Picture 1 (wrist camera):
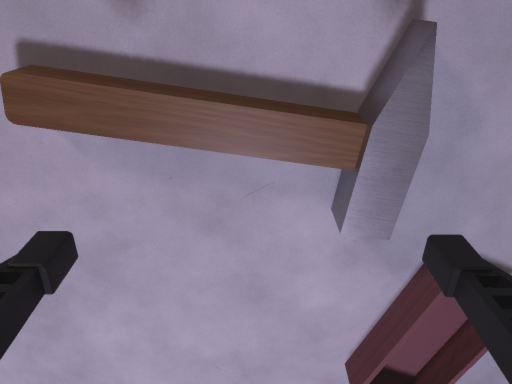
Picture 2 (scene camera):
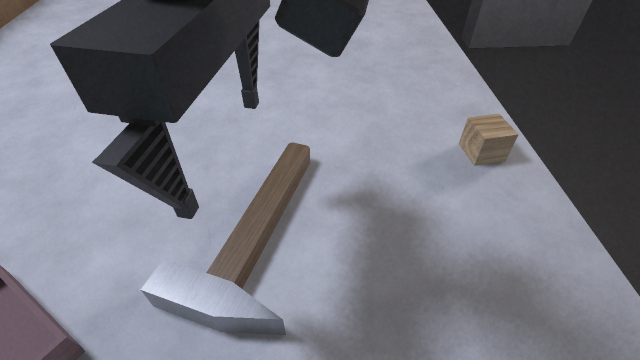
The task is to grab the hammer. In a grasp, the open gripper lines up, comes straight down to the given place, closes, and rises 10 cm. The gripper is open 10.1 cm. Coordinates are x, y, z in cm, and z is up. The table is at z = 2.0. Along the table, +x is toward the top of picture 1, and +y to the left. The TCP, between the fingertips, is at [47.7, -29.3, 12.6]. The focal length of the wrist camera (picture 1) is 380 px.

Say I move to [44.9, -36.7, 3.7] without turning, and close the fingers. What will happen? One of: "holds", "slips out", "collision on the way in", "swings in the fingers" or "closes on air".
holds

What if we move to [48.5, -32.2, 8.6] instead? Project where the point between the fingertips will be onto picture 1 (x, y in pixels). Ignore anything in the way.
[327, 167]

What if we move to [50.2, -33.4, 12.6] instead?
[405, 168]

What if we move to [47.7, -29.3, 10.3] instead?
[251, 207]

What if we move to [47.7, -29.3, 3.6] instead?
[252, 141]

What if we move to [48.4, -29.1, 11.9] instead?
[242, 214]

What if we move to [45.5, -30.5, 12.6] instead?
[287, 304]

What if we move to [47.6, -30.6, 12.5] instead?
[294, 248]

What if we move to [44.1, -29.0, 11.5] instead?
[244, 310]
